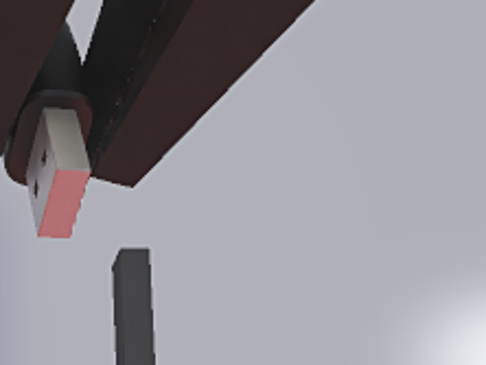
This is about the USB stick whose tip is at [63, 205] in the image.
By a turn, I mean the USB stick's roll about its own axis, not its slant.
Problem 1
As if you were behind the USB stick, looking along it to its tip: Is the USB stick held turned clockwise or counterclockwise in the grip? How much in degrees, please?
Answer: clockwise, 12.8°
